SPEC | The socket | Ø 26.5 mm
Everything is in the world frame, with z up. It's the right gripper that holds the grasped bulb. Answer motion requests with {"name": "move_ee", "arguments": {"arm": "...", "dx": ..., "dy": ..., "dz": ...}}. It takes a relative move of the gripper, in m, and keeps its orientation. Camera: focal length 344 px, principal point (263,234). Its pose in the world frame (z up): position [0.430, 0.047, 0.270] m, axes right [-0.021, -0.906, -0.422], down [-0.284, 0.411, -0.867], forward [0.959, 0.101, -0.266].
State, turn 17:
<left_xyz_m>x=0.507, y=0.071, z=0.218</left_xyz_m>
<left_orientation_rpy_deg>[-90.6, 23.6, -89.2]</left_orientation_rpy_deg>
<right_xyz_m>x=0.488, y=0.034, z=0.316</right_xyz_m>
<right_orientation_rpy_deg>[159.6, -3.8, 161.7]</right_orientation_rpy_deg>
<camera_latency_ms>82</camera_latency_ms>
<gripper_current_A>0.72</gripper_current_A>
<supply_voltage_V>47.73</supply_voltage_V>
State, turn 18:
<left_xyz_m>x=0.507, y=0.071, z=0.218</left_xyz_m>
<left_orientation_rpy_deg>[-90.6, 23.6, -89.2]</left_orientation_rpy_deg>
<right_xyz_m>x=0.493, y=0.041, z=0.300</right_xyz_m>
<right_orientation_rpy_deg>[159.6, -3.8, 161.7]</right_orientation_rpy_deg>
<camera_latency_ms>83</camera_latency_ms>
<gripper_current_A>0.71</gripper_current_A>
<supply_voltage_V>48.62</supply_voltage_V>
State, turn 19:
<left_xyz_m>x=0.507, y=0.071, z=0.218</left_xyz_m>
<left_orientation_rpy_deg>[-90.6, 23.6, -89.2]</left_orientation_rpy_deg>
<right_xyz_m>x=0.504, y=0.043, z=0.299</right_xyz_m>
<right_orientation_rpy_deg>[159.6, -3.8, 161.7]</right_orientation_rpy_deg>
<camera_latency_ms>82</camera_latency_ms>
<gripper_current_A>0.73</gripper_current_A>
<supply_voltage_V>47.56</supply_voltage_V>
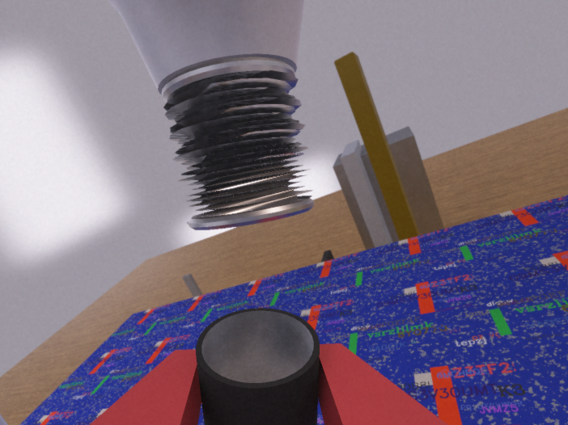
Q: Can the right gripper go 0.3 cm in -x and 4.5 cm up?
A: {"name": "move_ee", "arguments": {"arm": "right", "dx": -0.003, "dy": 0.000, "dz": 0.045}}

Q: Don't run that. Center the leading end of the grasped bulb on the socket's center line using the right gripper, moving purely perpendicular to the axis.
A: {"name": "move_ee", "arguments": {"arm": "right", "dx": 0.003, "dy": 0.000, "dz": 0.000}}

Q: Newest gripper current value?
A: 0.73 A

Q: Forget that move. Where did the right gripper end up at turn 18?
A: x=0.493, y=0.041, z=0.300
